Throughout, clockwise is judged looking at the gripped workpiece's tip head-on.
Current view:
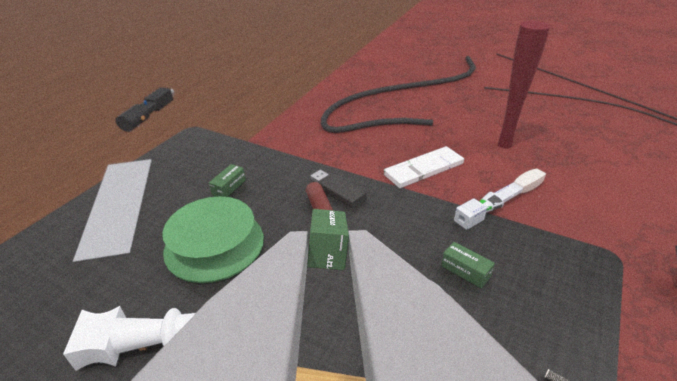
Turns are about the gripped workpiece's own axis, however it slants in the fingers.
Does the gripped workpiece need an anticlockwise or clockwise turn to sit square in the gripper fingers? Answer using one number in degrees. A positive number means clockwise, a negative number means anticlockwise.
7
